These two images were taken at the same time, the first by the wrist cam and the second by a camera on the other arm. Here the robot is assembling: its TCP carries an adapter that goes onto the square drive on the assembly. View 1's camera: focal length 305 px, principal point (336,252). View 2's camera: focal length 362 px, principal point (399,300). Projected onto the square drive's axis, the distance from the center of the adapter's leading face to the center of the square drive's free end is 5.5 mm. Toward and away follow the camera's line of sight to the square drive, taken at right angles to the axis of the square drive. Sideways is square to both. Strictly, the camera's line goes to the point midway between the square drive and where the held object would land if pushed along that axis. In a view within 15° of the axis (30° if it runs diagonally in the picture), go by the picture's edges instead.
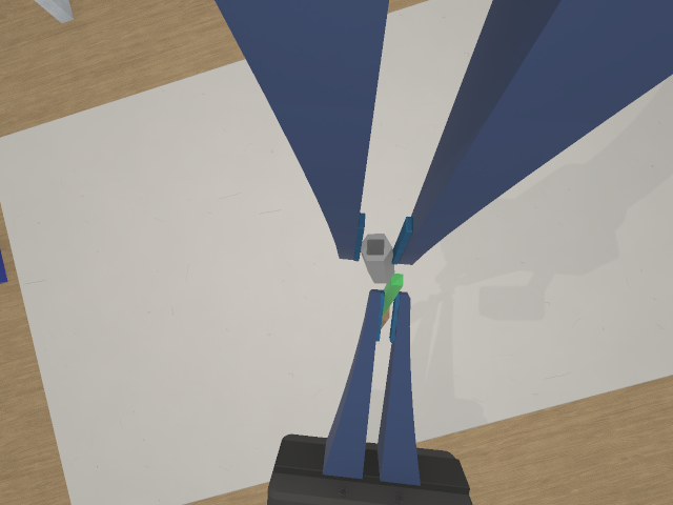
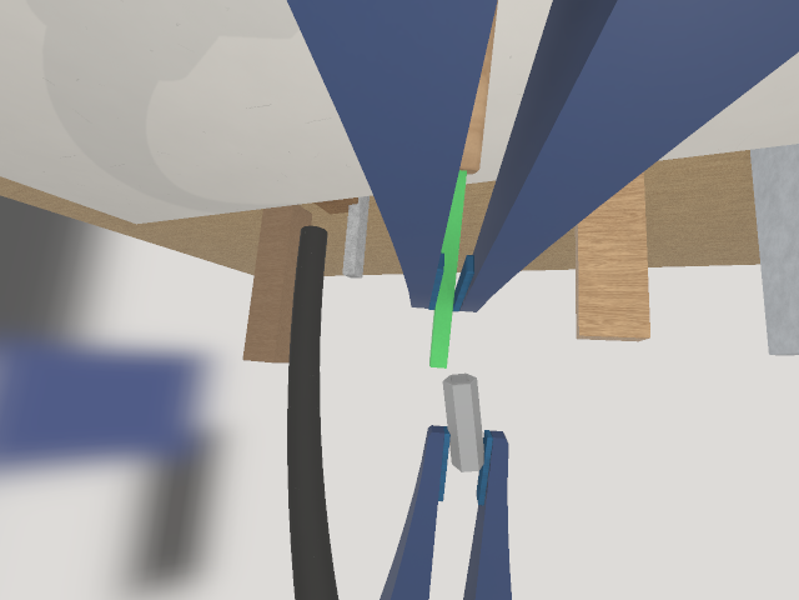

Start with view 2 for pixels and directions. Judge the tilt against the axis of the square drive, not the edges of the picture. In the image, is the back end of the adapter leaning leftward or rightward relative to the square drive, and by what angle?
Rightward, 12°
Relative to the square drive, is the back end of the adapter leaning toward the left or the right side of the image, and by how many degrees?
Toward the right side, 12 degrees
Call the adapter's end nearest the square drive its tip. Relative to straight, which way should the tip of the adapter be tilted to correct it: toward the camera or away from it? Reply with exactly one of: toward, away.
toward
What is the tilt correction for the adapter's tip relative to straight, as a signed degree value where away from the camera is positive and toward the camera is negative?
-3°
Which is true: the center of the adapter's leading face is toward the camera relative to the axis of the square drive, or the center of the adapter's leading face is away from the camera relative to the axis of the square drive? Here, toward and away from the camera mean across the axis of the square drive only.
away
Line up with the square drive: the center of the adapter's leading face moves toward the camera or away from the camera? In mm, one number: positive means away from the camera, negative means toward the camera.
-2.0
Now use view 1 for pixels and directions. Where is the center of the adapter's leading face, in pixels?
(381,272)
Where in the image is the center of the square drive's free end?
(397,279)
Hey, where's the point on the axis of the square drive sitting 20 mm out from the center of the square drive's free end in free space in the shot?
(405,264)
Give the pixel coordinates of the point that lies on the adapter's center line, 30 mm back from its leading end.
(376,251)
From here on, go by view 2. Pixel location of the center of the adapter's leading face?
(459,378)
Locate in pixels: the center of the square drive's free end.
(437,364)
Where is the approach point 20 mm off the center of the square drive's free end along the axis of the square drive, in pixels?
(433,412)
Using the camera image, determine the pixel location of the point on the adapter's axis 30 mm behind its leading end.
(467,451)
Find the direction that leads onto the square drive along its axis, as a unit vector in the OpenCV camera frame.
[0.07, -0.97, -0.22]
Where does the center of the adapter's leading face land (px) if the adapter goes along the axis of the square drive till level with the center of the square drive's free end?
(461,365)
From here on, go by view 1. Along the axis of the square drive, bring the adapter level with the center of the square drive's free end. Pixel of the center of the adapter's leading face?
(379,276)
